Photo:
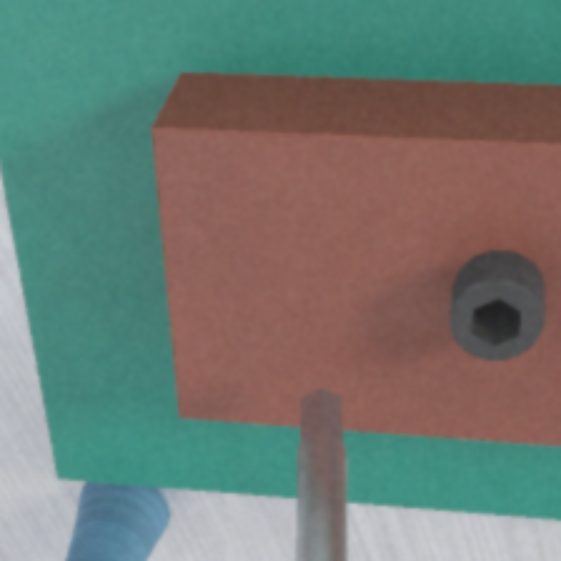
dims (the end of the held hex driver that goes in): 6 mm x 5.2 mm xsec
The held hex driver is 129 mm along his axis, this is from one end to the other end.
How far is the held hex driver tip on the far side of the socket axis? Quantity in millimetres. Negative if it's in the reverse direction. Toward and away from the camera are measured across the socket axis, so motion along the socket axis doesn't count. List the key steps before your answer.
Tip at x=321, y=405, socket at x=496, y=322
Gap along the axis ≈ 1.7 mm
Pushed straight in, it lands at x=323, y=398
Its miss has a component of 98.1 px farther from the camera
Scale that way ≈ 6.79 px/mm
Offset = 98.1 / 6.79 = 14.4 mm
Final answer: 14.4

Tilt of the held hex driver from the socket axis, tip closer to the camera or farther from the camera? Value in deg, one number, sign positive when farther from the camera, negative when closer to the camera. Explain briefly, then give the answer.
Tip at x=321, y=405
20 mm back along its center line: x=321, y=504
If it were straight, that would be at x=299, y=503
The difference has a component of 1.2 px closer to the camera
At about 6.49 px/mm, that's 1.2 / 6.49 = 0.2 mm
Its rear end leans asin(0.2 / 20) = 1° that way, so its tip points farther from the camera
Final answer: 1

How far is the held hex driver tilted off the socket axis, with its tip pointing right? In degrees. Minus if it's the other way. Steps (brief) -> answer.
Tip at x=321, y=405
20 mm back along its center line: x=321, y=504
If it were straight, that would be at x=299, y=503
The difference has a component of 22.6 px right
At about 8.44 px/mm, that's 22.6 / 8.44 = 2.7 mm
Its rear end leans asin(2.7 / 20) = 8° that way, so its tip points left
Final answer: -8
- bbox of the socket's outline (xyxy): [471, 299, 521, 345]
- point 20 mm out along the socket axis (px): x=489, y=419
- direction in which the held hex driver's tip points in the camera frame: [0.03, -0.70, 0.71]
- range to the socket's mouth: 15.9 cm
